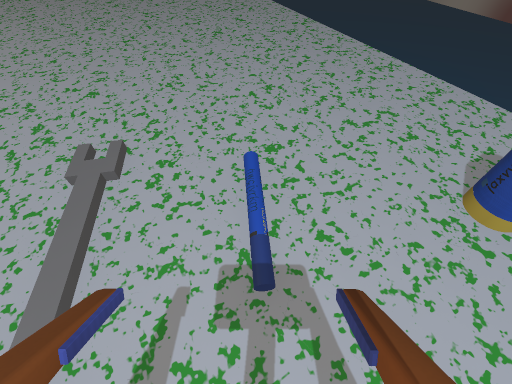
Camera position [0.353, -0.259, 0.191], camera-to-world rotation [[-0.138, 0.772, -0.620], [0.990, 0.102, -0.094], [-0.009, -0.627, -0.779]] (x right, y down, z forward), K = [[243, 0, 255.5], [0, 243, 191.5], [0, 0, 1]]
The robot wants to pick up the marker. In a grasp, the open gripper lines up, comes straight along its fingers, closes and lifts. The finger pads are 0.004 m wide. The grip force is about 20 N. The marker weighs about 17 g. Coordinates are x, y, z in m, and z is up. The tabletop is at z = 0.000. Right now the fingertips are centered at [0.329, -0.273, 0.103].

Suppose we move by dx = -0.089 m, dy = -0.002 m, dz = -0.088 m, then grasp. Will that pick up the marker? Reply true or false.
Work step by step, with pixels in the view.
Open fingertips: [215, 217] and [300, 217]
Their height above the table: 0.016 m
Way in: clear.
The fingers overlap it by 0.003 m from their tips.
They meet a corner or a slope.
That's too steep for friction to hold.
Answer: false
